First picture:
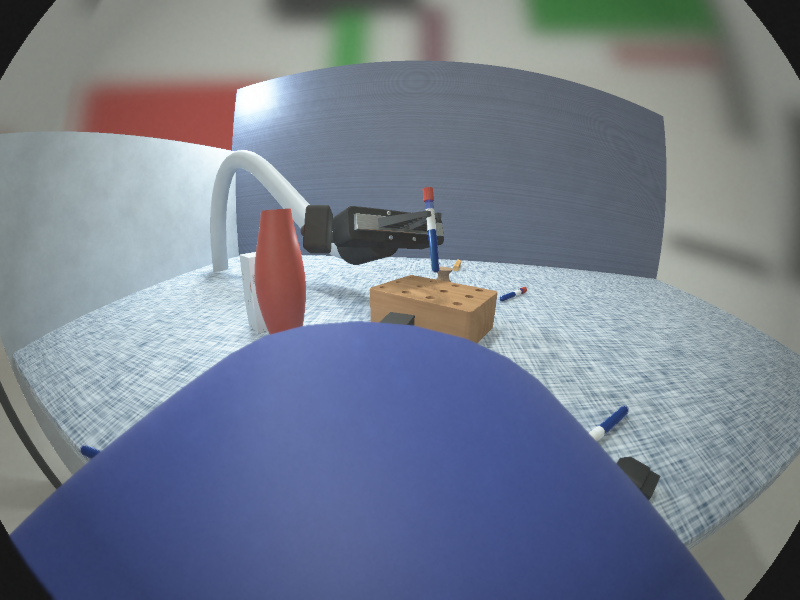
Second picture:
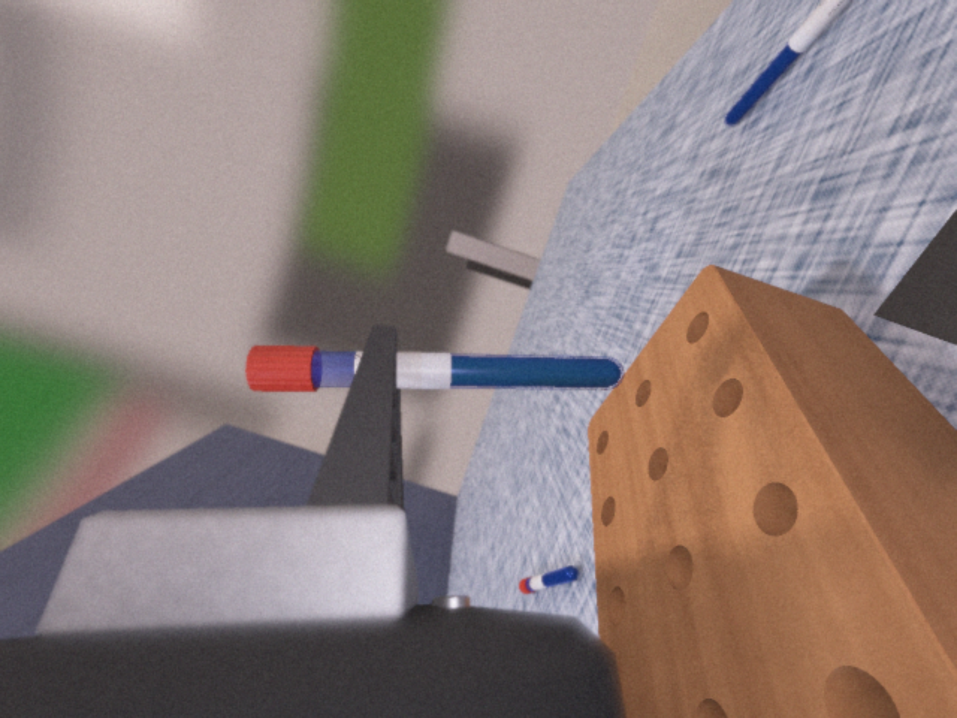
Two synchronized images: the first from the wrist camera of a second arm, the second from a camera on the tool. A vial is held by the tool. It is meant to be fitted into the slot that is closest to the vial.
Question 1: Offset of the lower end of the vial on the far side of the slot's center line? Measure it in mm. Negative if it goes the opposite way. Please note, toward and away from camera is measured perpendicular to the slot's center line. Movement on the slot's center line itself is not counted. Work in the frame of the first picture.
3

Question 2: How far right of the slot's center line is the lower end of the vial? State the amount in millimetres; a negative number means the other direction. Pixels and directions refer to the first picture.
4

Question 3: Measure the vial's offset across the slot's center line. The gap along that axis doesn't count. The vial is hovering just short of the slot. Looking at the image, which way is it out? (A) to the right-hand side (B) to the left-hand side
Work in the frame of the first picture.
A

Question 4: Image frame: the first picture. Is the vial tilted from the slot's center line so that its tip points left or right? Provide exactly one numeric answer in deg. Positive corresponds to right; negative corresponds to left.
8

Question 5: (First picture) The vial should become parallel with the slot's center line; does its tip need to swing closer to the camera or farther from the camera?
farther
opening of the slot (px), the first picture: (430, 297)
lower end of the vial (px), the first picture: (435, 273)
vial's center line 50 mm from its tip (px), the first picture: (431, 225)
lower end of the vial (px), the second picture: (622, 373)
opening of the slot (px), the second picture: (727, 397)
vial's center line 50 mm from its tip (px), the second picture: (427, 370)
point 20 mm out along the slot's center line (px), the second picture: (652, 372)
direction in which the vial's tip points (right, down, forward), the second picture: [0.99, 0.02, 0.11]
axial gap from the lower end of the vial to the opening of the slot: 25 mm
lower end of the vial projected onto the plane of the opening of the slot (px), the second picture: (712, 403)
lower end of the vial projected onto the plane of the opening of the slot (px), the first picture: (434, 297)

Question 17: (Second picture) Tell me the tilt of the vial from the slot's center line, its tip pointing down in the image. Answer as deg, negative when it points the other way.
-17

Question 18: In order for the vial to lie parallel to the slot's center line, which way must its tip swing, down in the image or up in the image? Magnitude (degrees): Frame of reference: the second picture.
down, 17 deg
